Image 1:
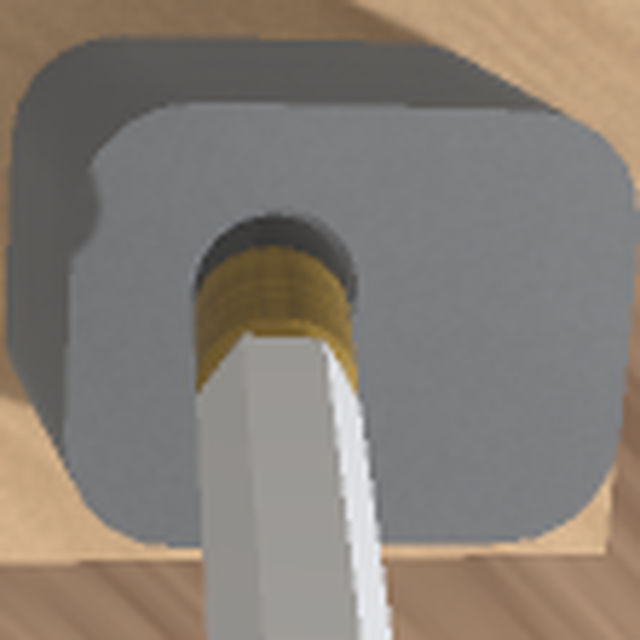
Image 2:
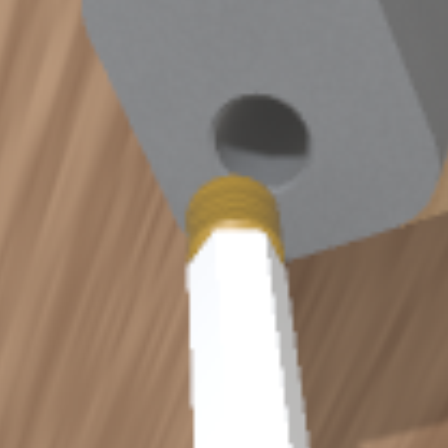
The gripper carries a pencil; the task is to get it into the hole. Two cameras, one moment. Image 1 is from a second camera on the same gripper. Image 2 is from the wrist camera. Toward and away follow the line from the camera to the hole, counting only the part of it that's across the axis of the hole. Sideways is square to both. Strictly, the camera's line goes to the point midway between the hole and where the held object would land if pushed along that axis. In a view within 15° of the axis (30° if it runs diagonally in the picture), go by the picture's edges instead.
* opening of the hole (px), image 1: (272, 292)
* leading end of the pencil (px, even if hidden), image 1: (270, 307)
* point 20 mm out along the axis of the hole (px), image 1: (354, 379)
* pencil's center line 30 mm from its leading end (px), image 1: (295, 594)
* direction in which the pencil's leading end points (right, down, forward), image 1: [-0.02, -0.57, 0.82]
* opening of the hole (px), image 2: (260, 145)
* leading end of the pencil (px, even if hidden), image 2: (232, 212)
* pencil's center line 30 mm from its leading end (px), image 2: (246, 386)
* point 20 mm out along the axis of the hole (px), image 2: (207, 231)
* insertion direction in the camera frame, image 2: [0.26, -0.51, 0.82]
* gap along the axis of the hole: 9.8 mm
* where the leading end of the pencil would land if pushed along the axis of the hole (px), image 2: (256, 171)
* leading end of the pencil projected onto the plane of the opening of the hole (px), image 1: (234, 268)

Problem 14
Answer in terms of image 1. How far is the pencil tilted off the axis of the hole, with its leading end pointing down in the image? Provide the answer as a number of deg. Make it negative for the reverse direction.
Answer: -13

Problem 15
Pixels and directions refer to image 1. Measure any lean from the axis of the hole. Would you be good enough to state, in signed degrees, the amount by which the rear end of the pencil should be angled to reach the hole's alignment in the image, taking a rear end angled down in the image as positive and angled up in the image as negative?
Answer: -13°

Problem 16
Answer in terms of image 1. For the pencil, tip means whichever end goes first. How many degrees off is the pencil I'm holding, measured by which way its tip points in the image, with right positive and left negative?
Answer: 10°

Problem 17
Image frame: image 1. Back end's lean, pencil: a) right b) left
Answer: b

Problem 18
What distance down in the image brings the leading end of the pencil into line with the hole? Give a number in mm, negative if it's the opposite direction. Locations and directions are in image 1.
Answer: 1.6

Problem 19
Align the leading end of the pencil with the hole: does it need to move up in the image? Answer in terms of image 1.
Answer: no
